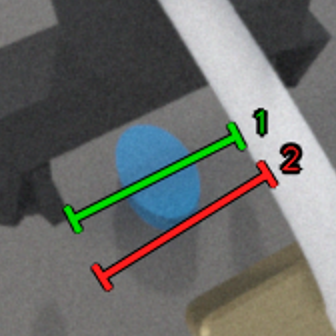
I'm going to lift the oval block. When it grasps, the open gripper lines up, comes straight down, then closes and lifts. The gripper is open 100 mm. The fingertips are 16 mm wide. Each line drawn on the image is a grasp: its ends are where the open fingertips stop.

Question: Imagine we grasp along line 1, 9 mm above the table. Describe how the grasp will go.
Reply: It's held firmly, and lifts cleanly.
